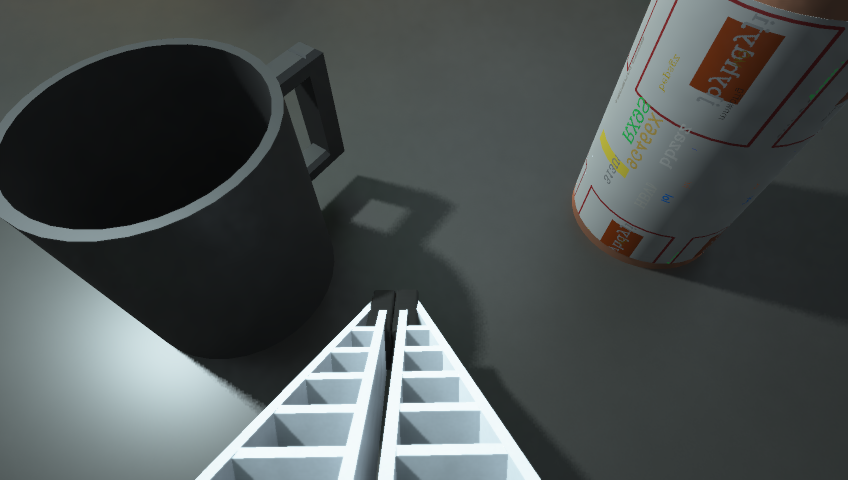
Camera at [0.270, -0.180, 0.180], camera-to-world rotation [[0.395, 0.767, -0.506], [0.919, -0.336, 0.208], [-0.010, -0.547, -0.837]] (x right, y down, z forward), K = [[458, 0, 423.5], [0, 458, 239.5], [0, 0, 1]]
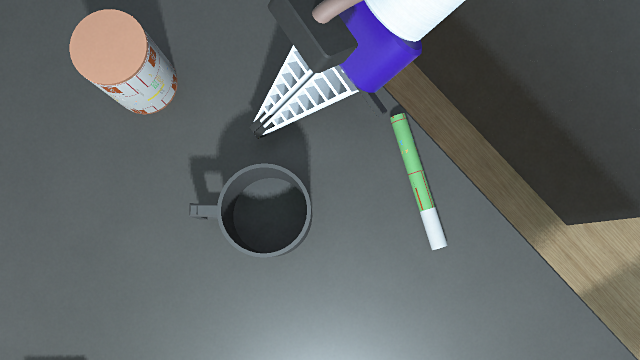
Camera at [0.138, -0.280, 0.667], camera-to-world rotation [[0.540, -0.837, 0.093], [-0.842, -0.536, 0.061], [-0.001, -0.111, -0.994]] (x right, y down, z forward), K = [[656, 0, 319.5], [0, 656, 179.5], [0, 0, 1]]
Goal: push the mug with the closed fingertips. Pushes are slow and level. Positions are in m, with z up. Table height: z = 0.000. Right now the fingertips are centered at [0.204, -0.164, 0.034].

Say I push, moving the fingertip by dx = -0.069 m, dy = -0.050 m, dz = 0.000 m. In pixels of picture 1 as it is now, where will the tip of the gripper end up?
[216, 208]

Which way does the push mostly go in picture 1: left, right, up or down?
left

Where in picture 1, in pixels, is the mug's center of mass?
[221, 212]

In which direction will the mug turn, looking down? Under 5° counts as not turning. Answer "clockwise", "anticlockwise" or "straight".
straight

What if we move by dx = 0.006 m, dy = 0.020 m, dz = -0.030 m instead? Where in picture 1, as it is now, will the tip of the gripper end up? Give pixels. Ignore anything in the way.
[453, 332]

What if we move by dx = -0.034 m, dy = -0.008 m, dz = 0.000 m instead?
[343, 241]
